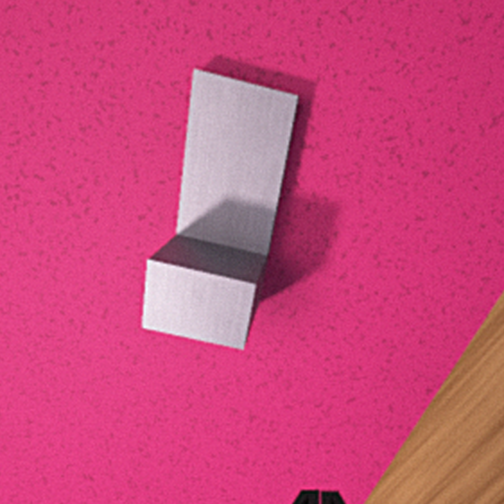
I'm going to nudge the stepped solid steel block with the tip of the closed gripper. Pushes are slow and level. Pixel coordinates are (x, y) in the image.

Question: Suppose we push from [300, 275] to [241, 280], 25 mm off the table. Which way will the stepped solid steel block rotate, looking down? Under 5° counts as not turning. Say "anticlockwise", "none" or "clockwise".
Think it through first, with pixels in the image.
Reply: In the image, it goes mostly left.
The center of mass is at [219, 245]. Projected to the push's height, it's at [216, 249].
The push's line passes below the center of mass.
Pushing left, below the center of mass, turns it clockwise.
Answer: clockwise
